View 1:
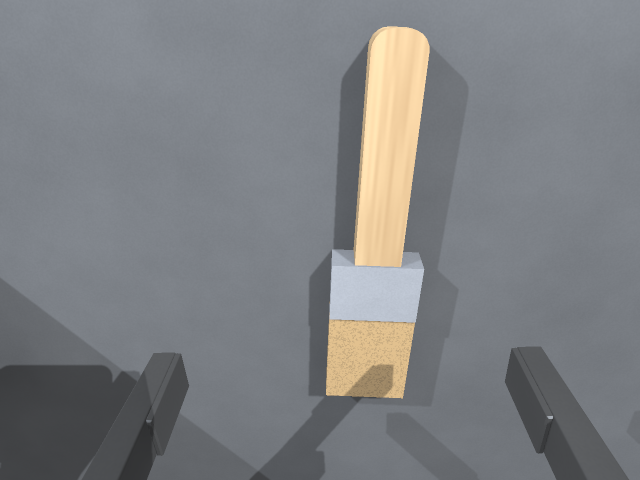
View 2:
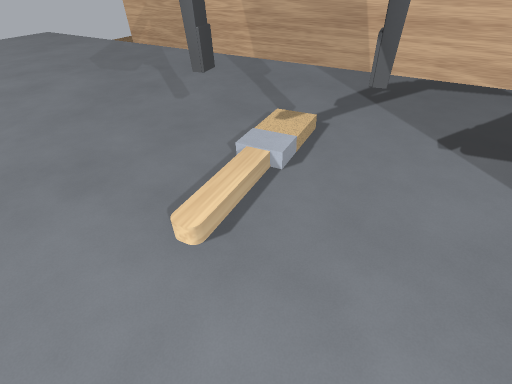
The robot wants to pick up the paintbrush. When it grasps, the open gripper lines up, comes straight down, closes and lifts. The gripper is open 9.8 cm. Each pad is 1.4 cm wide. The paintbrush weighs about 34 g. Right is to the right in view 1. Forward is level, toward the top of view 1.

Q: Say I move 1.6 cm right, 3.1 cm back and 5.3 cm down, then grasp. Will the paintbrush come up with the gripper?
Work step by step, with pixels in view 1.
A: Open fingertips: (266, 335) and (488, 331)
Their height above the table: 0.6 cm
Way in: clear.
The fingers overlap it by 0.6 cm from their tips.
Width at the pads: 3.5 cm
Once gripped, the pads press on it head-on.
Weight: about 34 g
Center of mass: (375, 266), 3.5 cm horizontally from the middle of where it's gripped
The pads can hold that.
Answer: Yes.
